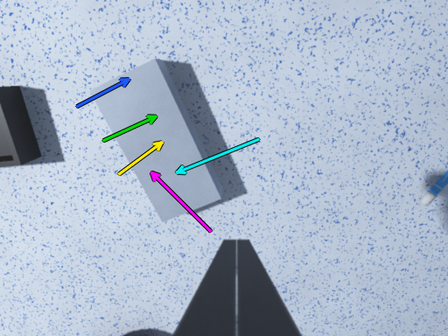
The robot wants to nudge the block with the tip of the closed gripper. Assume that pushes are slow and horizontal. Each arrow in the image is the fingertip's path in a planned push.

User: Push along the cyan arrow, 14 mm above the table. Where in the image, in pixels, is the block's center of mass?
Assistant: (162, 144)

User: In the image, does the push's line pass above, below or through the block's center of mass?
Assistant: Below it

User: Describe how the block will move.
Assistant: It slides, and turns clockwise by about 25° (seen from above).
